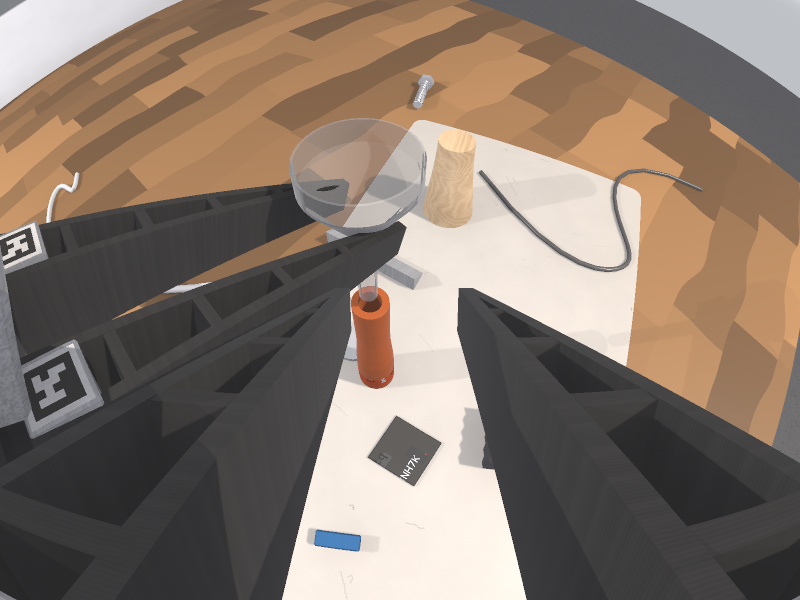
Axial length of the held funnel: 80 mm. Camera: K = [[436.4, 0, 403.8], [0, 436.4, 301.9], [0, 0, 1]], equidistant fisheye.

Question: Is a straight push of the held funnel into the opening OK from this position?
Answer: Yes. It's lined up and straight, so slide it straight in.
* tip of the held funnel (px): (368, 293)
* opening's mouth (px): (370, 301)
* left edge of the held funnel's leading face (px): (359, 294)
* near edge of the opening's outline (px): (371, 312)
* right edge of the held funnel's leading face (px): (377, 292)
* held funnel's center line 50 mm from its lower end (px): (362, 220)
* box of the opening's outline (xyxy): [357, 291, 382, 312]
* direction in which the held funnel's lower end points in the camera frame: [-0.02, 0.51, 0.86]
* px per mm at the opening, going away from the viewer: 1.8
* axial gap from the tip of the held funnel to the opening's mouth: 7.9 mm
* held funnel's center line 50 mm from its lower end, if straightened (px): (362, 220)
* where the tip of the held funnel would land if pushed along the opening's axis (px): (369, 302)
